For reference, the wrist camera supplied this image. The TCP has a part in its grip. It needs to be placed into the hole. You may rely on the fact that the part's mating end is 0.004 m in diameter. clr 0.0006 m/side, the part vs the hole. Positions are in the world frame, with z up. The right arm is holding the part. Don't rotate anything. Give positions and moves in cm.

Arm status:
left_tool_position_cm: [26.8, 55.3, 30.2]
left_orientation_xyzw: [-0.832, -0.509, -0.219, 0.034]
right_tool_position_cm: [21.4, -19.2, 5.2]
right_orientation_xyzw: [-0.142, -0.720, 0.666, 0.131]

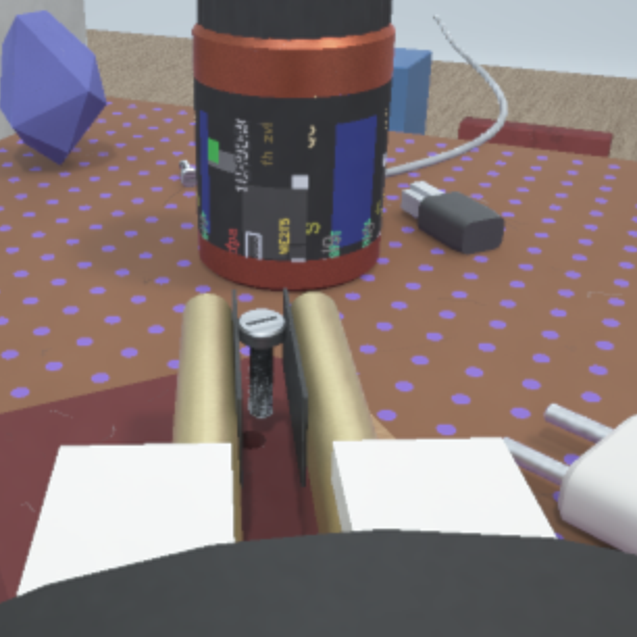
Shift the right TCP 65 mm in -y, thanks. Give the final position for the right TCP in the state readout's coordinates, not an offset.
[21.4, -25.7, 5.2]

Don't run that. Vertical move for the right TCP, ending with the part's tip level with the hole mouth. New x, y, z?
[21.4, -19.2, 4.8]
